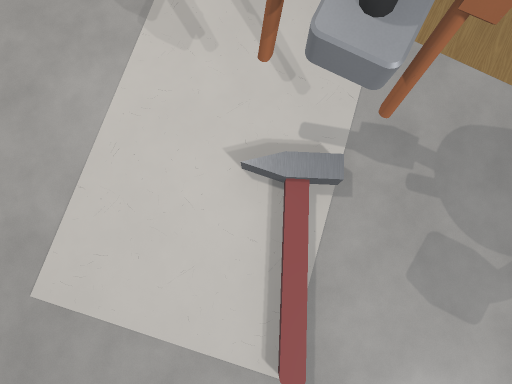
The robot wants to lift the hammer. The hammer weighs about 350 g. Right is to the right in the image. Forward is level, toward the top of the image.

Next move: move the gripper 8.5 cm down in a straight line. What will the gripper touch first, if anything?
The table
